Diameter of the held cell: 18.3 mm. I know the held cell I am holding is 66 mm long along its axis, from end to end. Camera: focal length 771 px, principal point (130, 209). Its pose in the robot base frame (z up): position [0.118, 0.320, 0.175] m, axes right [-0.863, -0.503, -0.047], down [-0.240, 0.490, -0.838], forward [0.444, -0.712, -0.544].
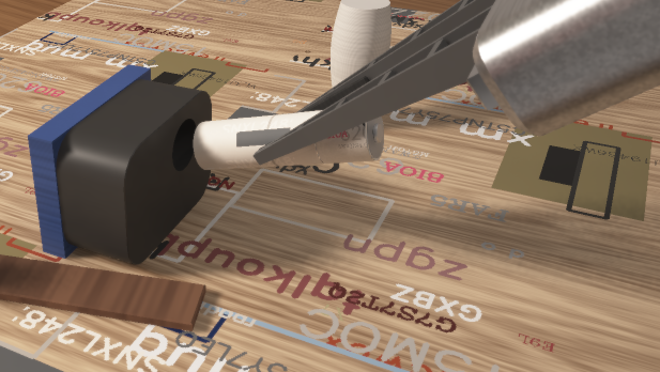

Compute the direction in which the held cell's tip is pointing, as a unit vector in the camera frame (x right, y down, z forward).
[-0.81, 0.02, 0.59]
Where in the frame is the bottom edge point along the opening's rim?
(178, 171)
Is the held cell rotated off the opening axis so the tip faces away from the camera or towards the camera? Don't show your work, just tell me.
away
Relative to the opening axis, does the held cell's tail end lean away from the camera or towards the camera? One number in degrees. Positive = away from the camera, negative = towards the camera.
-10
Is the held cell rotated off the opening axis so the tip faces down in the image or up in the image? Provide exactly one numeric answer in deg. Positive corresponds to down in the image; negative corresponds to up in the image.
15
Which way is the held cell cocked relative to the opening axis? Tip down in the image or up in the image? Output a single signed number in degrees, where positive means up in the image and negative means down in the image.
-15
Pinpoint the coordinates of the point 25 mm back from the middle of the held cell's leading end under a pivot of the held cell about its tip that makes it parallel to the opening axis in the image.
(267, 159)
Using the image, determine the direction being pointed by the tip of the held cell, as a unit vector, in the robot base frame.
[0.95, -0.01, -0.30]
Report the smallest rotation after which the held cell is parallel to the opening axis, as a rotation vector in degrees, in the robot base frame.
[0, -17, 0]
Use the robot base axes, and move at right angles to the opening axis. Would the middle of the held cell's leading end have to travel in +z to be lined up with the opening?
no
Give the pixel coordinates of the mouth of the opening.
(184, 145)
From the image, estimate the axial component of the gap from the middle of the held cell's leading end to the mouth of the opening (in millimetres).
8.6
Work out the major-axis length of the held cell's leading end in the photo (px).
48
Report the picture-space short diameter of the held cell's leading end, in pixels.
25
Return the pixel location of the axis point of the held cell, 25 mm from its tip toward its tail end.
(265, 141)
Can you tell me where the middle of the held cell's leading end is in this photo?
(204, 146)
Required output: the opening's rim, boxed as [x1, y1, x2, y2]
[172, 118, 196, 171]
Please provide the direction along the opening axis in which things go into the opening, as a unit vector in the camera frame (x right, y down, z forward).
[-0.86, -0.24, 0.44]
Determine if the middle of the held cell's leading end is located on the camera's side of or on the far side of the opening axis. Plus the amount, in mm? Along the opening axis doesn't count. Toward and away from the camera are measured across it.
0.8 mm to the camera's side
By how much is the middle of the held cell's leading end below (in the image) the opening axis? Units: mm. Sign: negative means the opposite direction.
-1.3
